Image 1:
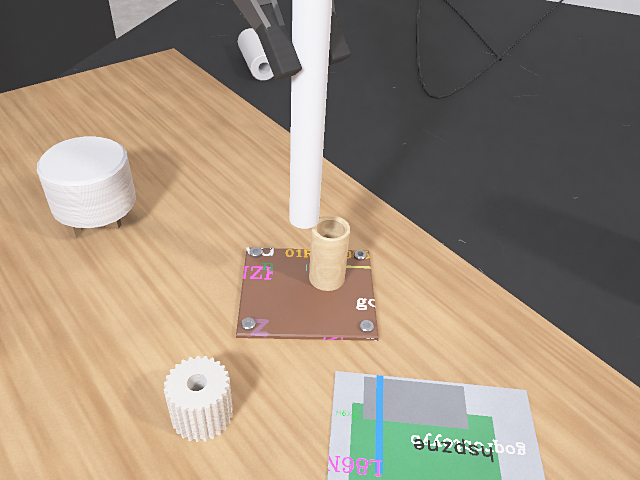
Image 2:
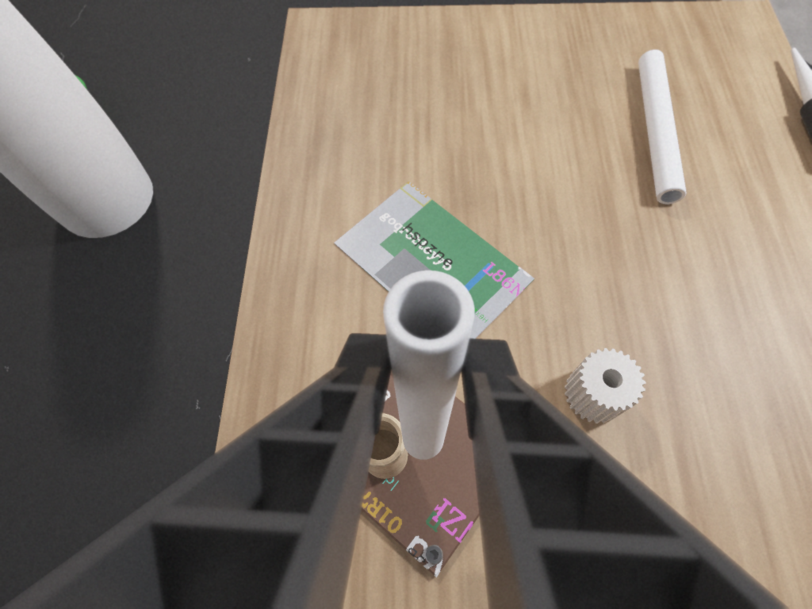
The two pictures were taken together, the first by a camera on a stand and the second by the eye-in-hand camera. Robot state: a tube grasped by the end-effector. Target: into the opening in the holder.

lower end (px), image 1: [304, 218]
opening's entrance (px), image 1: [330, 227]
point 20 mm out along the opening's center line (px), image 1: [333, 194]
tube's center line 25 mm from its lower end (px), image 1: [305, 173]
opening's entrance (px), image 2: [379, 439]
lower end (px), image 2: [423, 438]
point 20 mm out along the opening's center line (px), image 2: [374, 427]
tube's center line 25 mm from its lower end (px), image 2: [424, 421]
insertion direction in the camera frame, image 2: [0.02, 0.43, 0.90]
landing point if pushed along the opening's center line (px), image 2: [423, 444]
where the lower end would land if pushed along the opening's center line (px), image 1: [303, 237]
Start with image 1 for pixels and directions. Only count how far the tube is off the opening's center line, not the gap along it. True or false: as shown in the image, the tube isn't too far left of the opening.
False
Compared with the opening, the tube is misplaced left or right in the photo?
Left
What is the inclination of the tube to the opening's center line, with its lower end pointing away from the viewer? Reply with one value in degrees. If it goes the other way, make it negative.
0
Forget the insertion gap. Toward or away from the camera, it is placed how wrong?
Too much toward the camera
